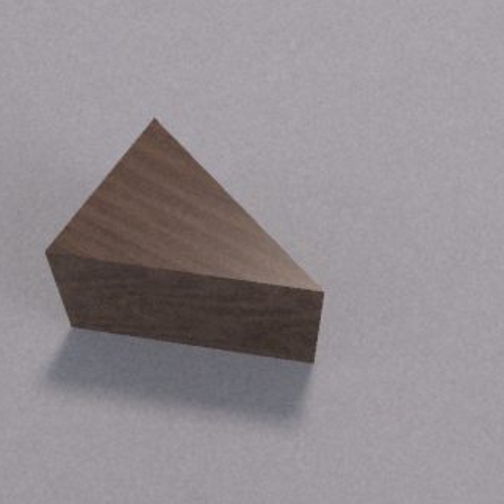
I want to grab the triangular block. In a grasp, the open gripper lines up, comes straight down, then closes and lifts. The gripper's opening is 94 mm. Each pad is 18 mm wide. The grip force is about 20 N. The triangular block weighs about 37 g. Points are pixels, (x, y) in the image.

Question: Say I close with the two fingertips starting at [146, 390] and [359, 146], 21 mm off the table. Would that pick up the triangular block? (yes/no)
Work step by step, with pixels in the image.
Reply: Way in: clear.
The fingers overlap it by 18 mm from their tips.
Width at the pads: 23 mm
Once gripped, the pads press on it about 20° from head-on.
Weight: about 37 g
Center of mass: [177, 258], 18 mm horizontally from the middle of where it's gripped
The pads can hold that.
Answer: yes
